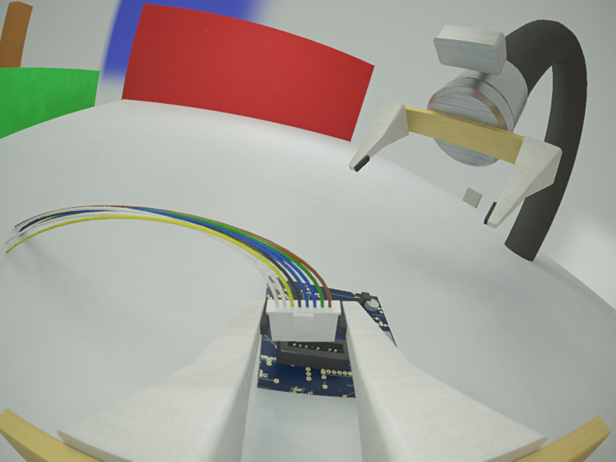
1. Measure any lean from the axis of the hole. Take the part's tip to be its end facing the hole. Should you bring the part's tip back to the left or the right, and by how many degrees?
The left, 11.4°
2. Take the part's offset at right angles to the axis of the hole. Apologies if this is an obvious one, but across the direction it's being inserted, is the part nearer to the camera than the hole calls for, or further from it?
nearer
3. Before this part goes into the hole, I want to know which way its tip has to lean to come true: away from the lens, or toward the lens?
Toward the lens
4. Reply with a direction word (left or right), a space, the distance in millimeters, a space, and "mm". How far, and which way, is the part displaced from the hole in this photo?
left 6 mm
